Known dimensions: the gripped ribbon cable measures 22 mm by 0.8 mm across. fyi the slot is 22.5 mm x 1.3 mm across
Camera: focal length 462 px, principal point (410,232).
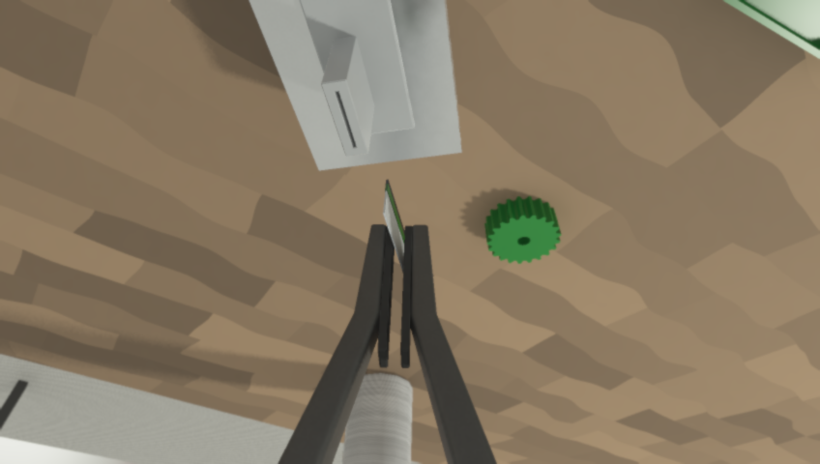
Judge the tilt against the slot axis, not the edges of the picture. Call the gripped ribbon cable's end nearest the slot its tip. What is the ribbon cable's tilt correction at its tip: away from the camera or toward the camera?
The tip needs 21° toward the camera.
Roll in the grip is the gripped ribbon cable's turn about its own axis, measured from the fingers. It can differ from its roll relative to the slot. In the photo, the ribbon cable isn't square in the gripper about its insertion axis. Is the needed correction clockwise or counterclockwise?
Clockwise
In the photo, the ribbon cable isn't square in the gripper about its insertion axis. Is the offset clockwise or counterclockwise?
Counterclockwise
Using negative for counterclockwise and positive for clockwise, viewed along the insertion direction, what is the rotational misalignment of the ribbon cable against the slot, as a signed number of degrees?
-6°
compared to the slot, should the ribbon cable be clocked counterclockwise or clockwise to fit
clockwise
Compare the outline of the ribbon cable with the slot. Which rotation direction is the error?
Counterclockwise
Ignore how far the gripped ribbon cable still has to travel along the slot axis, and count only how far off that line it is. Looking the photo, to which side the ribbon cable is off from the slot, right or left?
Right
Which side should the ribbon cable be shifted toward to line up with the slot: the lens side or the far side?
the lens side
